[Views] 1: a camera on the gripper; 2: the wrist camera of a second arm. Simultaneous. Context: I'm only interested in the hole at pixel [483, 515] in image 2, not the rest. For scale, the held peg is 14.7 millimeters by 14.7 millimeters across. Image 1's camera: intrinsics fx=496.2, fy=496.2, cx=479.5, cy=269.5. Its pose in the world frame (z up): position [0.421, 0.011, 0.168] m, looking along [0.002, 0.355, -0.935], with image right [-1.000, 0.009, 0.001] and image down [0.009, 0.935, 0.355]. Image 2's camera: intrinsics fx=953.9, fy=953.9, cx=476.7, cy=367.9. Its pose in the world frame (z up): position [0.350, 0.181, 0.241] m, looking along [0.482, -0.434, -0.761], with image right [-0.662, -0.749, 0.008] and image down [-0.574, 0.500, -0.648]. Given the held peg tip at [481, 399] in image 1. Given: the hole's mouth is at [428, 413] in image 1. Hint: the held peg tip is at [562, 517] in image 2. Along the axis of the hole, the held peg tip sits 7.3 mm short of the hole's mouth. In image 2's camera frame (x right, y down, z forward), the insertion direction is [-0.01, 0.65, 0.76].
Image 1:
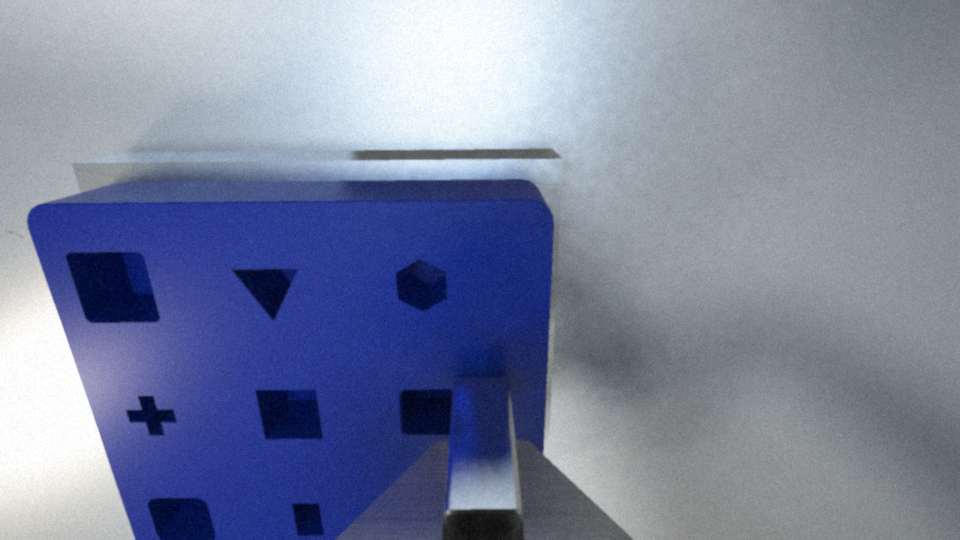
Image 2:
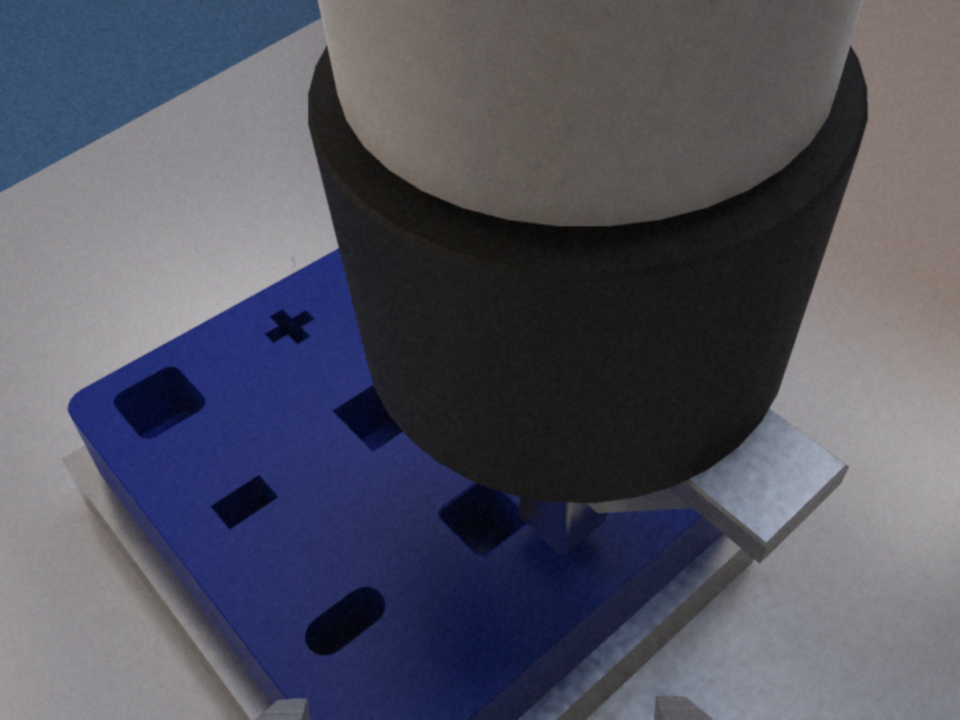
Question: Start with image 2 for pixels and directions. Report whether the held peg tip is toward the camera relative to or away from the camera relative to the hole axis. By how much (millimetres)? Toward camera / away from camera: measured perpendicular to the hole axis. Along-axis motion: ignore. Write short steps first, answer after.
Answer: Image 2: tip at [562, 517], hole at [483, 515]
Image 1: tip at [481, 399], hole at [428, 413]
Let g be the gap along the axis, d the offset away from image 2's camera, and s the offset to the right in image 2
s ≈ 17.9 mm
In image 2 it looks 0.1 mm out along the axis: 0.52 g + 0.85 d - 0.06 s = 0.1
In image 1 it looks -5.3 mm out along the axis: 0.61 g - 0.48 d - 0.63 s = -5.3
Solving: g = 7.3 mm, d = -3.1 mm
So: toward, 3.1 mm
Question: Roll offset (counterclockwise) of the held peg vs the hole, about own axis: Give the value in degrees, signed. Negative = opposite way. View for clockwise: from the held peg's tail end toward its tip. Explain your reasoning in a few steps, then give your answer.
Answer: Across its tip, its midline runs from [541, 497] to [584, 537]
Matched to the hole, that would run from [541, 497] to [584, 537]
So it's rolled about 0°
So: 0
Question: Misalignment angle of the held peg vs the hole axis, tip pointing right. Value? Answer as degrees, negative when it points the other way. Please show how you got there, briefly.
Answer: Tip at [562, 517]
10 mm back along its center line: [564, 493]
If it were straight, that would be at [565, 492]
The difference has a component of 0.9 px left
At about 4.65 px/mm, that's 0.9 / 4.65 = 0.2 mm
Its tail end leans asin(0.2 / 10) = 1° that way, so its tip points right
So: +1
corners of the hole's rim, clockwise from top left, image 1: [399, 391], [455, 390], [456, 435], [403, 436]
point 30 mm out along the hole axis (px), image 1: [416, 495]
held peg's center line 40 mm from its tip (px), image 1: [483, 530]
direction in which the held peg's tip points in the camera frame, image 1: [-0.01, -0.38, 0.92]
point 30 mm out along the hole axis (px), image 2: [485, 439]
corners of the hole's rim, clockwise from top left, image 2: [436, 512], [486, 475], [531, 518], [481, 557]
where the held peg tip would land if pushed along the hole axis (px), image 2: [559, 533]
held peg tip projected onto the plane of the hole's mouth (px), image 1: [481, 384]
